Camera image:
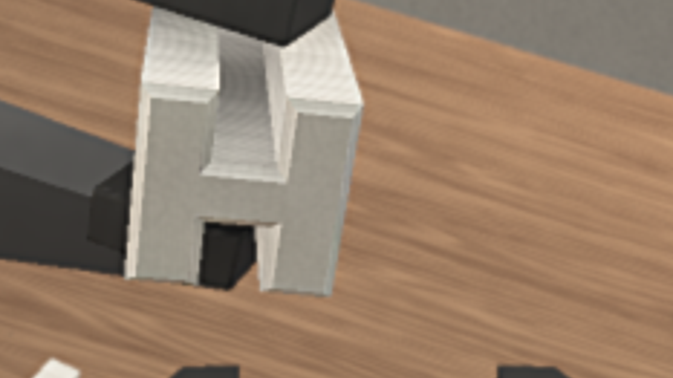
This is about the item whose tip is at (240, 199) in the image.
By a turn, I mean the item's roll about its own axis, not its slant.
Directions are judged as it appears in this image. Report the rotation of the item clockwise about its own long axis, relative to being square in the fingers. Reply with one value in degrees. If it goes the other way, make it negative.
-5
